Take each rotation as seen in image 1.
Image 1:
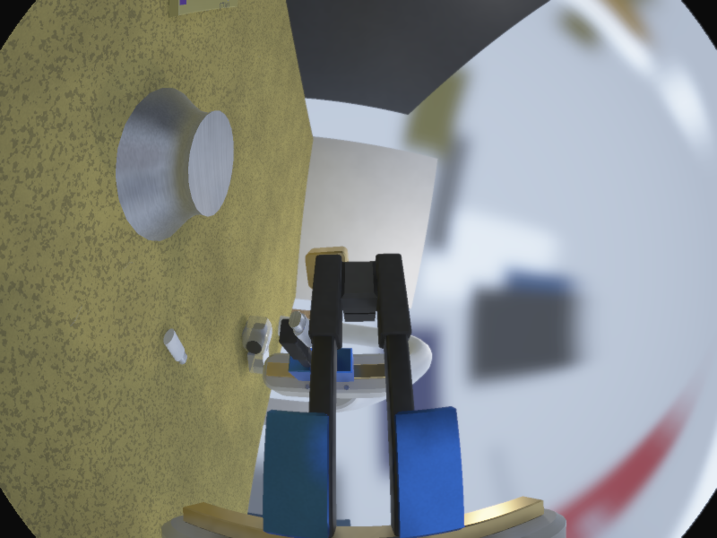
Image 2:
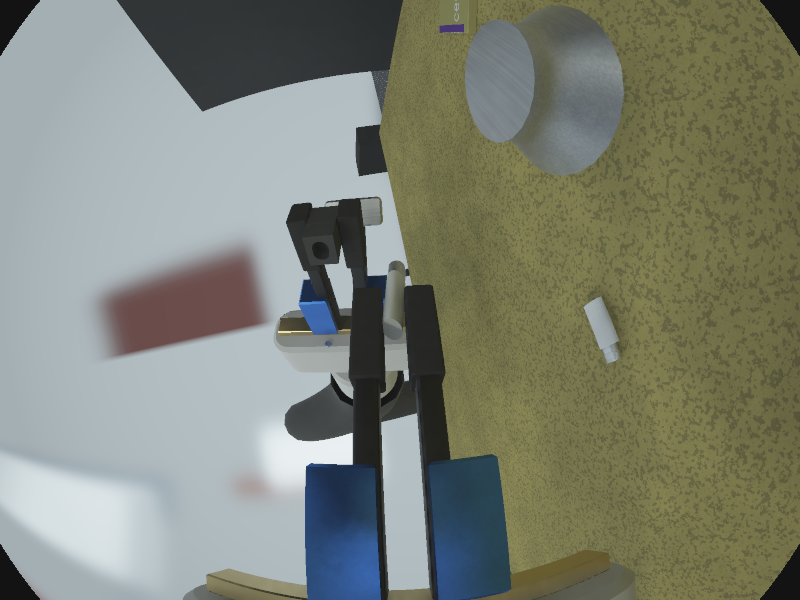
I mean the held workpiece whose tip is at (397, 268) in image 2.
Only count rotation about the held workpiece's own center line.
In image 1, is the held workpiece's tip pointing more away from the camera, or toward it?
toward
